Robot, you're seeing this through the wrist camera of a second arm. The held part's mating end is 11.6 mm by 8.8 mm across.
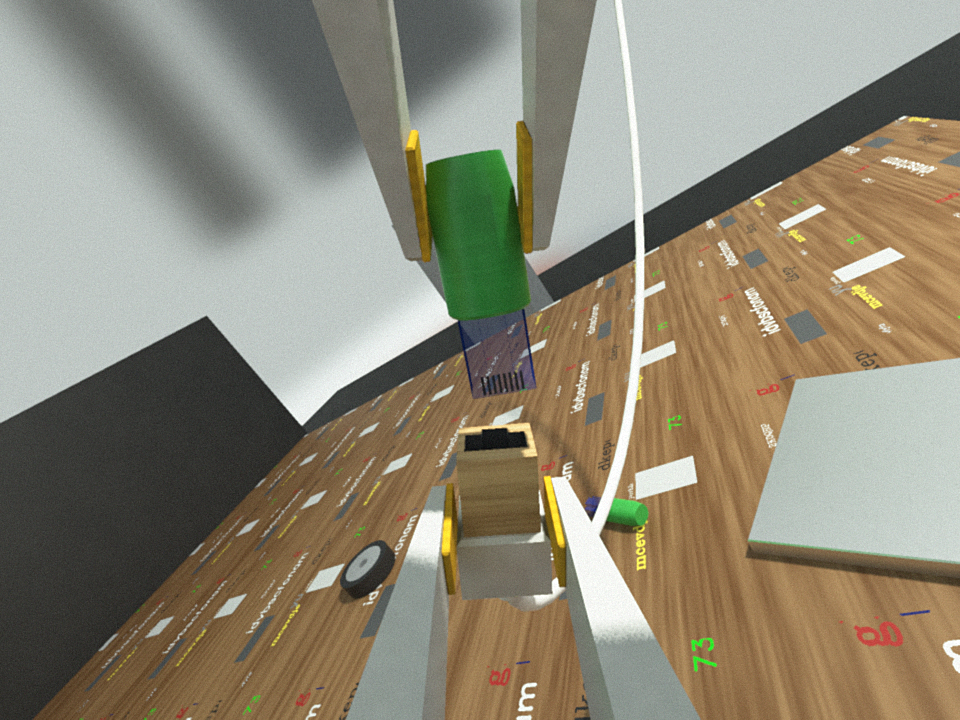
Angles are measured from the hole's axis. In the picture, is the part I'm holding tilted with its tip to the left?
No

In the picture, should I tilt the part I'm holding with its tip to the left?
Yes

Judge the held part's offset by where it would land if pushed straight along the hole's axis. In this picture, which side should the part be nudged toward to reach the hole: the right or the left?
It should be nudged toward the left.

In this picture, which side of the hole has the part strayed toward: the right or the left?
It has strayed toward the right.
